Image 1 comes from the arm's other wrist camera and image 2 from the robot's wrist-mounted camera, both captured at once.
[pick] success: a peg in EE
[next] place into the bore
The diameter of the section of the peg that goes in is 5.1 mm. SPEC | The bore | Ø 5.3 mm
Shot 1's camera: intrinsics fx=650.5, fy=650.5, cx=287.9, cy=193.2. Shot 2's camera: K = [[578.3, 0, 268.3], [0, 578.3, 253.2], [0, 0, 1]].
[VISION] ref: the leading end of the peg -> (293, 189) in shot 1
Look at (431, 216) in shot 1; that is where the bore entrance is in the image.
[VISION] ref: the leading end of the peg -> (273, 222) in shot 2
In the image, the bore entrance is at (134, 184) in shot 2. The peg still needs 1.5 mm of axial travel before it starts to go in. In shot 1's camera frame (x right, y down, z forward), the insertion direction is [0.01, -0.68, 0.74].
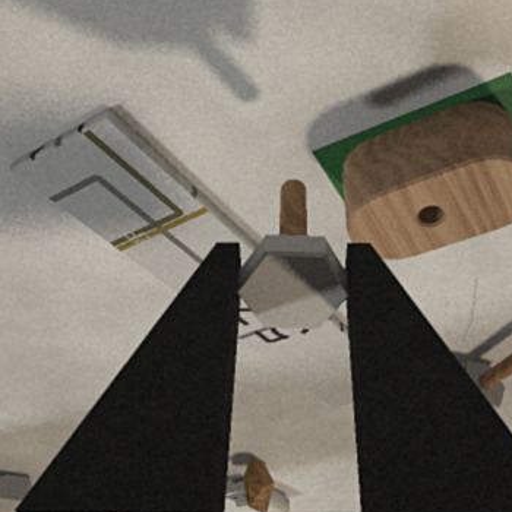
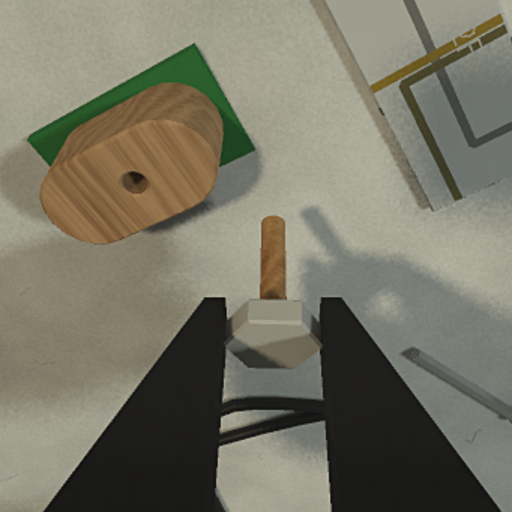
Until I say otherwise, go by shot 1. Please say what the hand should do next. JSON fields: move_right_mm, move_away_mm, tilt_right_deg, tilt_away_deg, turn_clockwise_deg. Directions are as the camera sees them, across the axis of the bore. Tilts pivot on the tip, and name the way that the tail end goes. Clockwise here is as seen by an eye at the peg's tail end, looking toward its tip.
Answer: {"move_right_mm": 26.8, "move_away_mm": 12.8, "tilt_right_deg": -2, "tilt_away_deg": 10, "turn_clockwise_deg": 0}
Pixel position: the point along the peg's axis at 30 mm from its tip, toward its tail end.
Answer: (293, 290)
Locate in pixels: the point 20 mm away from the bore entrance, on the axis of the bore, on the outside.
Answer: (447, 293)
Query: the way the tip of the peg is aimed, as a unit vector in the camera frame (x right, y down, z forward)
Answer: [0.01, -0.54, 0.84]
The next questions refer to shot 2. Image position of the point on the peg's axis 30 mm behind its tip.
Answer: (273, 344)
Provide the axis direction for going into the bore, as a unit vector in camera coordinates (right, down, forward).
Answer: [0.00, -0.63, 0.78]
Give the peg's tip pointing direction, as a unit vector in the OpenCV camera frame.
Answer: [0.01, -0.76, 0.65]
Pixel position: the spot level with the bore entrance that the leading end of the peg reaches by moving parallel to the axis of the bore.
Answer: (273, 218)
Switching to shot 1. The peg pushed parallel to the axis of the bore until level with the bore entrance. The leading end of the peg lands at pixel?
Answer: (293, 184)
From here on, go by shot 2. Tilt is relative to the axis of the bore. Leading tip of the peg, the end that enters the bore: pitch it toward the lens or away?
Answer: Away
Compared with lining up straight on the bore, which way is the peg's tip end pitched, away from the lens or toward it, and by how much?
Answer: Toward the lens, 10.1°
